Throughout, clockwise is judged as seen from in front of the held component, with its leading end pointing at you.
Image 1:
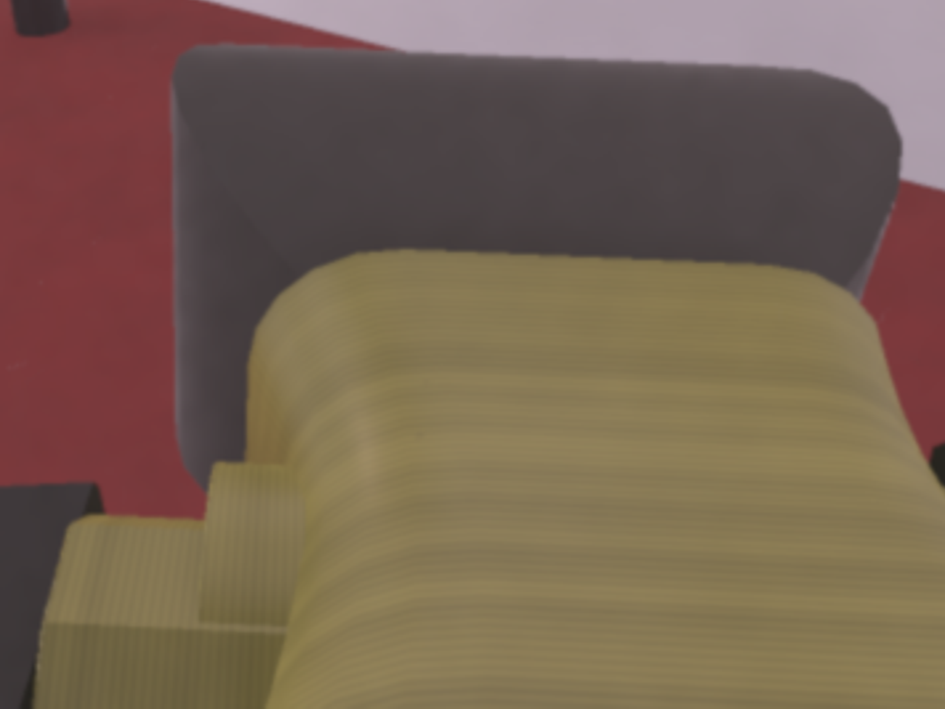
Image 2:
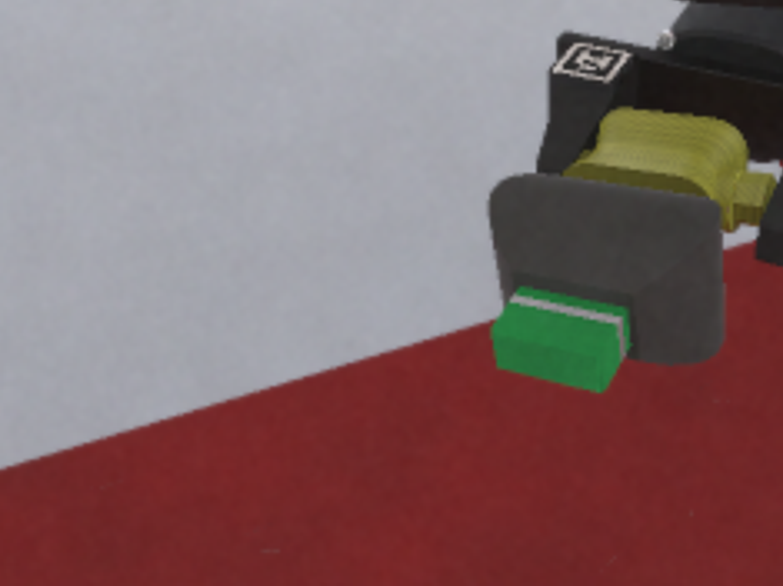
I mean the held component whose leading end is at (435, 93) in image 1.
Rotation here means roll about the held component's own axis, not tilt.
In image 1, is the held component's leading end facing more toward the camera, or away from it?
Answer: away
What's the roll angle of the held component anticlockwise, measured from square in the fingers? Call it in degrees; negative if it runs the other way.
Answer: 7
